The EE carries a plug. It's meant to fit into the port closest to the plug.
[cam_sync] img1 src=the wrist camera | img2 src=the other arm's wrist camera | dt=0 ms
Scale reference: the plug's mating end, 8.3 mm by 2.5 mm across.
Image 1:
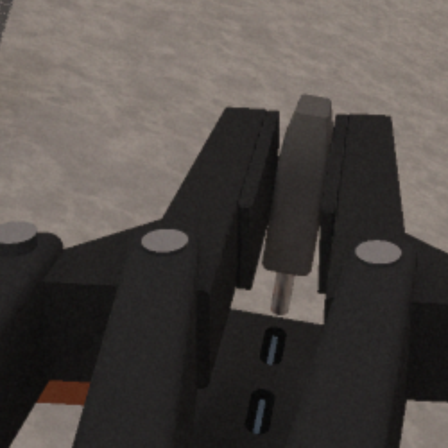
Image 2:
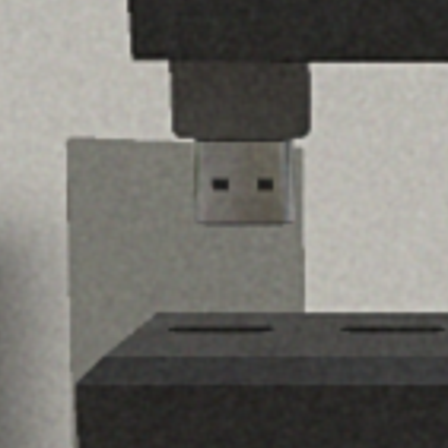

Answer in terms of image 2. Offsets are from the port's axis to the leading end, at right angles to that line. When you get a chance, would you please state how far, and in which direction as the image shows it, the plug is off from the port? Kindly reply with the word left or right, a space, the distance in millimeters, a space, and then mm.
right 2.3 mm
